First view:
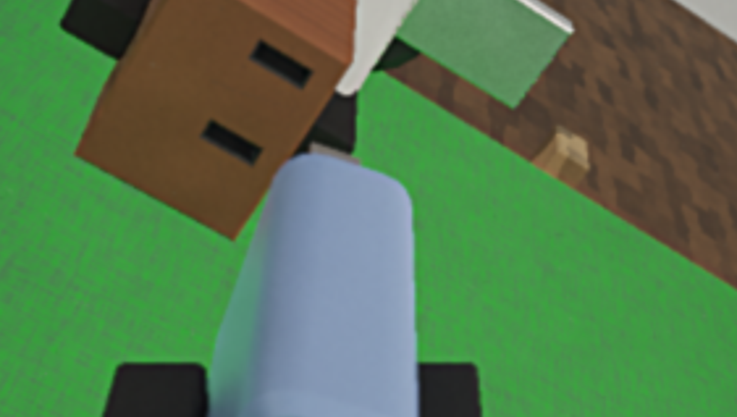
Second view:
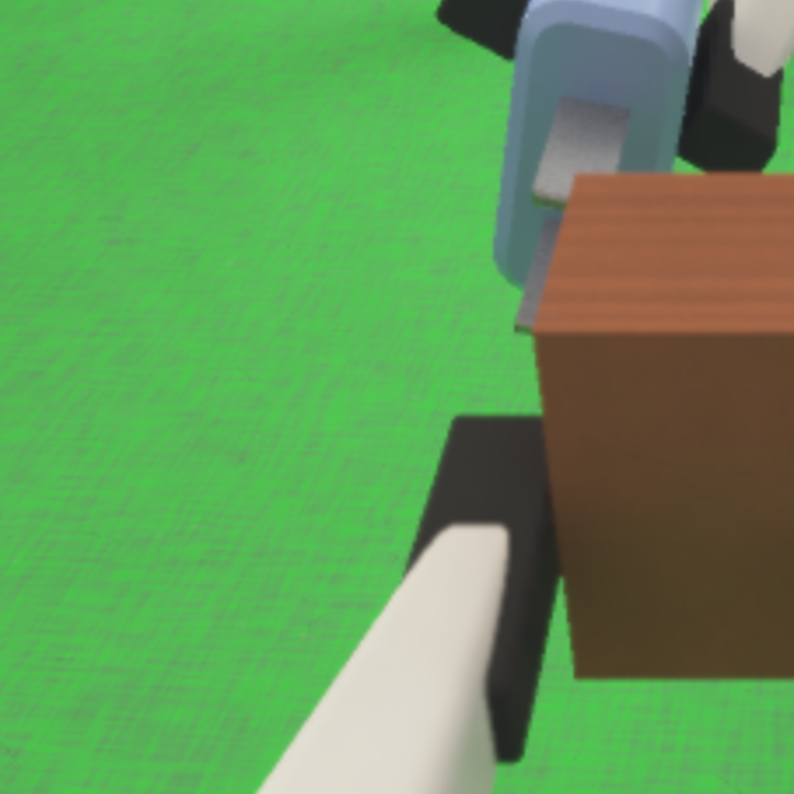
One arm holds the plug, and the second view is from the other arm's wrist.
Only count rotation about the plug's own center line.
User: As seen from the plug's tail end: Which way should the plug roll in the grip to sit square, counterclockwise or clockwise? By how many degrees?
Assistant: Counterclockwise, 20°
